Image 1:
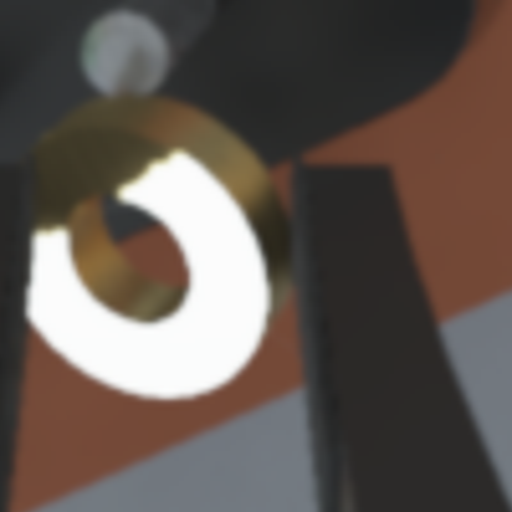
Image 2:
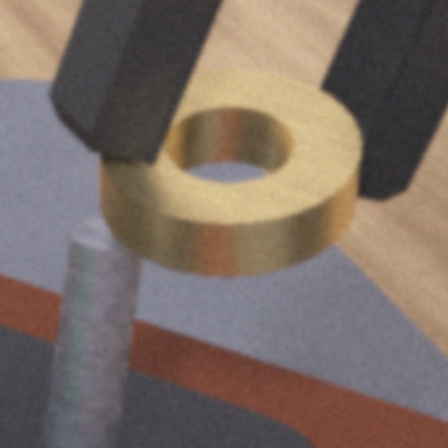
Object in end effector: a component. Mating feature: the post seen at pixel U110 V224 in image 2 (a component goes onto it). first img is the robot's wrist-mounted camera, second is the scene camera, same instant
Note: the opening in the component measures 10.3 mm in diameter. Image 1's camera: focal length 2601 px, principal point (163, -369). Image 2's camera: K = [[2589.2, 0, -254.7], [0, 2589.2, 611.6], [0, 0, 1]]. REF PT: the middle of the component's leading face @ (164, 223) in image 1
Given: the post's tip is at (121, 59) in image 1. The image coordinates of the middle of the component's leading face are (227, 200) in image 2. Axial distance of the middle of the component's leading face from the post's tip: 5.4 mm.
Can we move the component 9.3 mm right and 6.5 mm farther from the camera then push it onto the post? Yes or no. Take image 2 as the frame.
No. That move goes the wrong way. Swing the component's rear end 6 deg right and 20 deg farther from the camera, pivoting on its leading end. Move the component 9.3 mm left and 6.5 mm farther from the camera. Then slide it straight on.
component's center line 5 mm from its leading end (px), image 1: (132, 257)
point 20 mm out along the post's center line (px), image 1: (56, 129)
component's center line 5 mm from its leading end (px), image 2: (229, 149)
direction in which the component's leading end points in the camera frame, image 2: [0.10, 0.70, 0.71]
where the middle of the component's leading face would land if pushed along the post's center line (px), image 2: (217, 262)
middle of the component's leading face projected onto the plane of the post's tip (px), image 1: (178, 201)

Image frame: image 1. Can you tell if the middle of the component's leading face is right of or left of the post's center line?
right

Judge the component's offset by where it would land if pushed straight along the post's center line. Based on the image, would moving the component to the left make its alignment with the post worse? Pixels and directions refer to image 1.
No
